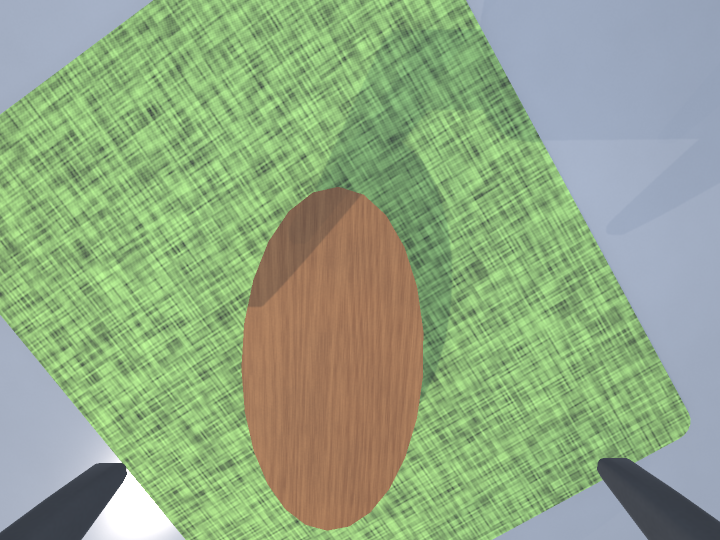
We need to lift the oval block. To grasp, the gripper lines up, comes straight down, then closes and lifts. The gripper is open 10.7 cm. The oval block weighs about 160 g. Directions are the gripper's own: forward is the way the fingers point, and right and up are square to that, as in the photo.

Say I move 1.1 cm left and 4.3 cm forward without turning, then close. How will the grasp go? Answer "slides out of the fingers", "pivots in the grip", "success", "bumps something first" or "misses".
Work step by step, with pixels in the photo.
Open fingertips: [170, 383] and [487, 380]
Their height above the table: 5.0 cm
Way in: clear.
Between the pads: nothing. They close 1.0 cm short of it.
Answer: misses
